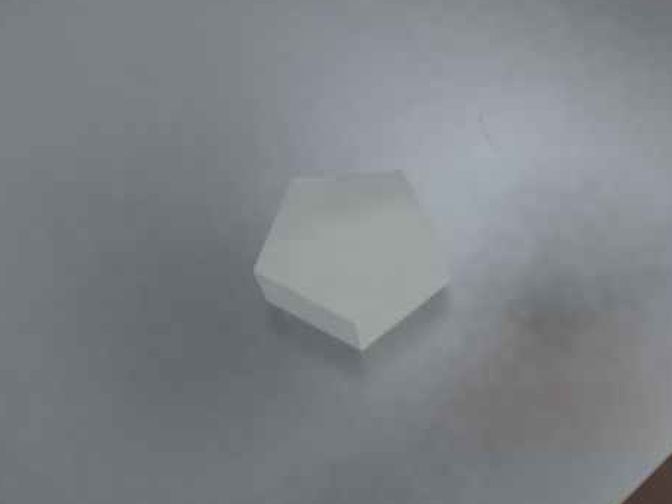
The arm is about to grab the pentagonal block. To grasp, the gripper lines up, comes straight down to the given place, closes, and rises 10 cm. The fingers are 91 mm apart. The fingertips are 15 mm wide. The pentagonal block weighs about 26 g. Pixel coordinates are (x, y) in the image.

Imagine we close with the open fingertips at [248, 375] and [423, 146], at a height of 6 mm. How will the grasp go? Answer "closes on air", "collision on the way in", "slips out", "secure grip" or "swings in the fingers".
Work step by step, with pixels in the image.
Way in: clear.
The fingers overlap it by 10 mm from their tips.
Width at the pads: 48 mm
Once gripped, the pads press on it head-on.
Weight: about 26 g
Center of mass: [353, 252], 4 mm horizontally from the middle of where it's gripped
The pads can hold that.
Answer: secure grip
